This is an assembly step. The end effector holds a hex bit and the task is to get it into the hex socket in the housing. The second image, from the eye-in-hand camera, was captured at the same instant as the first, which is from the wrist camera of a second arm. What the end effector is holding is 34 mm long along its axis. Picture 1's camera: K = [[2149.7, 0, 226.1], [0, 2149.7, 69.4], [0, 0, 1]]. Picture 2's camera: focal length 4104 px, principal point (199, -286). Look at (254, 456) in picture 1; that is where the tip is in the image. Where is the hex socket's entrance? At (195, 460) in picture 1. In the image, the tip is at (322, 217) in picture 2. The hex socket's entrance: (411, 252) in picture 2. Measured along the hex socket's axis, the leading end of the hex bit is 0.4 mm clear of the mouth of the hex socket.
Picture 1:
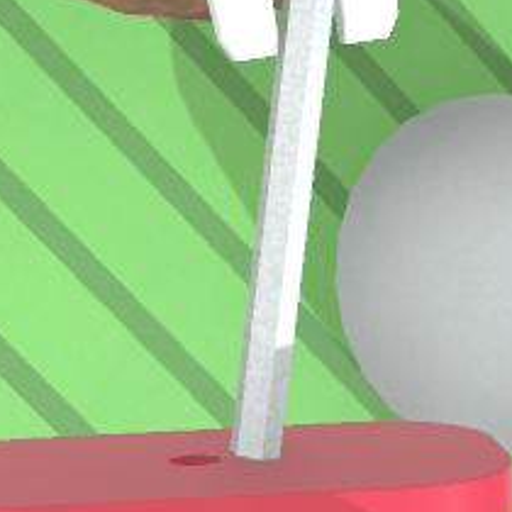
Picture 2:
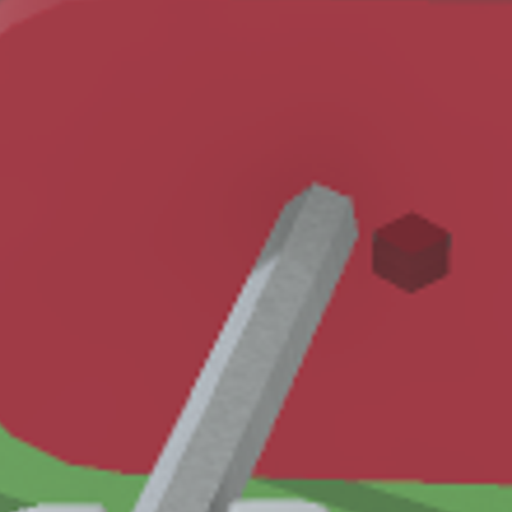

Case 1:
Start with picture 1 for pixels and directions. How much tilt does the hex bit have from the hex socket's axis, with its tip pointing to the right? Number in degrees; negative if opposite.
-9

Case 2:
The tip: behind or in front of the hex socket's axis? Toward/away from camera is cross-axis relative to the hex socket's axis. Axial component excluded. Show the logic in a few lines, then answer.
Picture 1: tip at (254, 456), hex socket at (195, 460)
Picture 2: tip at (322, 217), hex socket at (411, 252)
Let g be the gap along the axis, d the offset away from picture 1's camera, and s the offset to the right in picture 1
s ≈ 4.1 mm
In picture 1 it looks 0.1 mm out along the axis: 0.98 g + 0.2 d = 0.1
In picture 2 it looks -1.4 mm out along the axis: 0.41 g + 0.91 d - 0.04 s = -1.4
Solving: g = 0.4 mm, d = -1.5 mm
So: In front

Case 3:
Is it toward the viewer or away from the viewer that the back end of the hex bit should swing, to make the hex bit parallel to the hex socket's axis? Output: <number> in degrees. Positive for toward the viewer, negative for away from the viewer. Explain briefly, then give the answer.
If it were straight, the hex bit would be seen about 79° from end-on
It's seen about 80° from end-on
Its back end leans 80 - 79 = 1° away from the viewer, so its tip points toward the viewer
So: 1

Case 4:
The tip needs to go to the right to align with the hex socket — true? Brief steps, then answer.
Tip at (254, 456), hex socket at (195, 460)
Gap along the axis ≈ 0.4 mm
Pushed straight in, it lands at (254, 462)
Its miss has a component of 59.3 px to the right
Scale that way ≈ 14.34 px/mm
Offset = 59.3 / 14.34 = 4.1 mm
So: No

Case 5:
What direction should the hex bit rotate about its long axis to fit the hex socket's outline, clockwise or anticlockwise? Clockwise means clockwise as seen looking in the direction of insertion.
Clockwise

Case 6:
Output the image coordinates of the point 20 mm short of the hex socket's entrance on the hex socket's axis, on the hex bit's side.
(183, 175)

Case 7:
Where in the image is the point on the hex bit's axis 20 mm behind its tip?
(288, 170)

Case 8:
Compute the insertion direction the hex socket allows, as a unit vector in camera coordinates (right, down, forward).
[0.04, 1.00, 0.02]

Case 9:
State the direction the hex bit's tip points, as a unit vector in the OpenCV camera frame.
[-0.12, 0.99, 0.00]

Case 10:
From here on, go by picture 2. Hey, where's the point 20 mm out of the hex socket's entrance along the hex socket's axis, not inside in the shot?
(405, 456)

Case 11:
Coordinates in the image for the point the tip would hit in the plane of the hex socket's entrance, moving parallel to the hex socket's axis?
(322, 214)

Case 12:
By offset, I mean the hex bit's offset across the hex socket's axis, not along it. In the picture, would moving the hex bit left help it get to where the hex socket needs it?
No

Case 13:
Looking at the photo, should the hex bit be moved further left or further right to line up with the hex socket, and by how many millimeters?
Further right, 4.1 mm
